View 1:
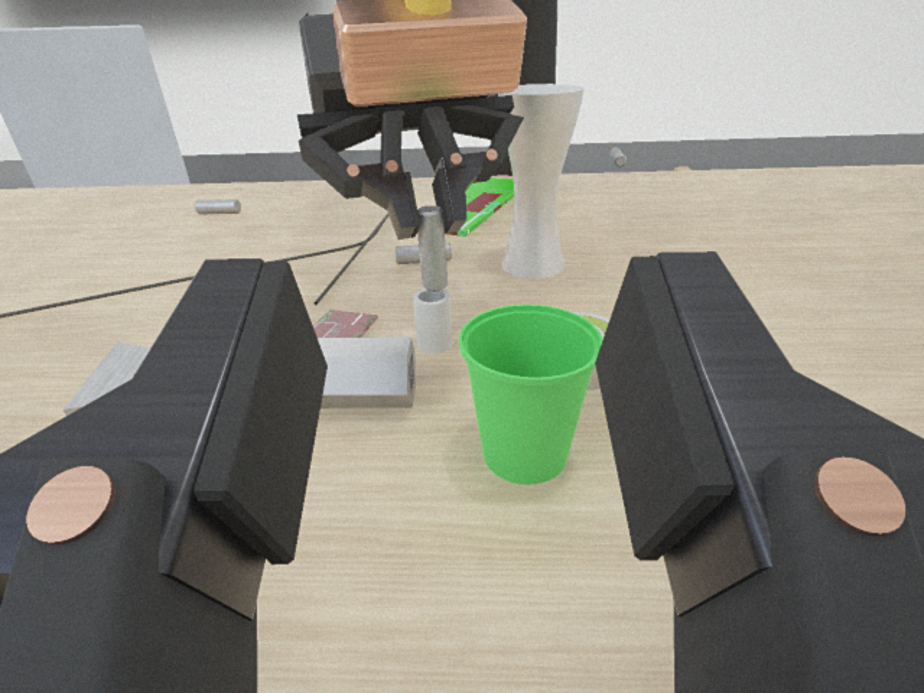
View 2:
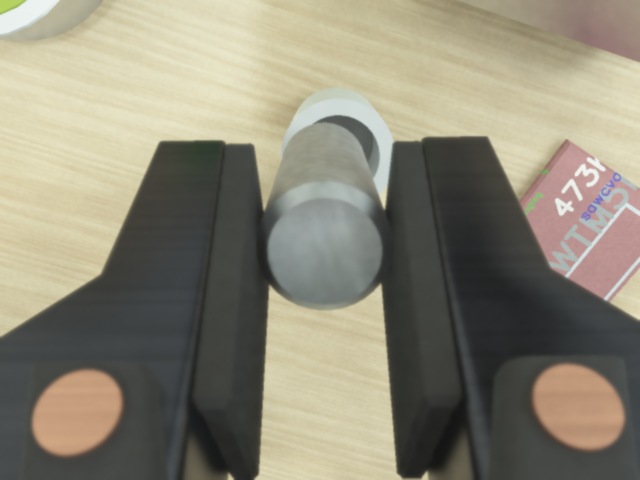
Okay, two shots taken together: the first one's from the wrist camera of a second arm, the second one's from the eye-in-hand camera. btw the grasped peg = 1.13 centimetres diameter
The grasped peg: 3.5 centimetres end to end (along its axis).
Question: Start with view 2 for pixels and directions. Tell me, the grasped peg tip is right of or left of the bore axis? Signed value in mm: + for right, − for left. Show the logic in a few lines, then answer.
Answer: Tip at (323, 163), bore at (337, 157)
Gap along the axis ≈ 4.2 mm
Pushed straight in, it lands at (323, 157)
Its miss has a component of 14.1 px left
Scale that way ≈ 6.91 px/mm
Offset = 14.1 / 6.91 = 2.0 mm
Answer: -2.0
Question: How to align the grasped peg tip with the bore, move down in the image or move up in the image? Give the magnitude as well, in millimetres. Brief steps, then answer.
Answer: Tip at (323, 163), bore at (337, 157)
Gap along the axis ≈ 4.2 mm
Pushed straight in, it lands at (323, 157)
Its miss has a component of 0.1 px up in the image
Scale that way ≈ 6.87 px/mm
Offset = 0.1 / 6.87 = 0.0 mm
Answer: 0.0 mm
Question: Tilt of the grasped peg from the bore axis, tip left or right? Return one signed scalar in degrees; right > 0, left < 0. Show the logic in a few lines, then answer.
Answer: Tip at (323, 163)
30 mm back along its center line: (324, 233)
If it were straight, that would be at (320, 226)
The difference has a component of 4.0 px right
At about 11.28 px/mm, that's 4.0 / 11.28 = 0.4 mm
Its rear end leans asin(0.4 / 30) = 1° that way, so its tip points left
Answer: -1
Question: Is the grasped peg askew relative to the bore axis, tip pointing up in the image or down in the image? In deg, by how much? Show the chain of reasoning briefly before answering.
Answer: Tip at (323, 163)
30 mm back along its center line: (324, 233)
If it were straight, that would be at (320, 226)
The difference has a component of 6.6 px down in the image
At about 10.78 px/mm, that's 6.6 / 10.78 = 0.6 mm
Its rear end leans asin(0.6 / 30) = 1° that way, so its tip points up in the image
Answer: Up, 1 degree
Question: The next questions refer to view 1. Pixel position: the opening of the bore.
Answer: (431, 295)
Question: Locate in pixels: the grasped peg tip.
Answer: (435, 286)
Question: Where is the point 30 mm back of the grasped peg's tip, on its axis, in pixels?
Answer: (430, 220)
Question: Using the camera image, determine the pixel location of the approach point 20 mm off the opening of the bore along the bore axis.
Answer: (428, 254)
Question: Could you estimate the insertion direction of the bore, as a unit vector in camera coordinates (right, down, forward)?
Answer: [0.04, 0.84, 0.54]
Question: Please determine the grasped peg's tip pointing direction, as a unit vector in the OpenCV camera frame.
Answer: [0.05, 0.85, 0.52]
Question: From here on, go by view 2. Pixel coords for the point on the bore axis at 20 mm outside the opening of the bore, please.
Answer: (340, 189)
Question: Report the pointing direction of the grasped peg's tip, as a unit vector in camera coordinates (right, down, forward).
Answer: [0.00, -0.33, 0.94]
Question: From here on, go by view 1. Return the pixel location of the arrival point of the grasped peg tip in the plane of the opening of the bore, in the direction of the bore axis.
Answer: (435, 295)
